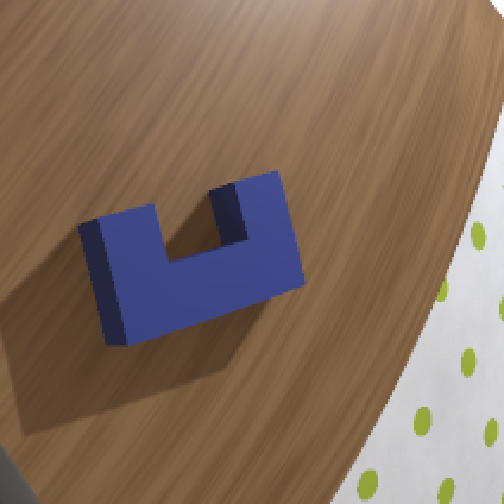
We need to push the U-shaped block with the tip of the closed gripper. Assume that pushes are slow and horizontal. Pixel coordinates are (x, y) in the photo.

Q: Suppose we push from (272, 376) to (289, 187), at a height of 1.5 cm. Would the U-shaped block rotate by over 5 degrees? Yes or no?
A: Yes
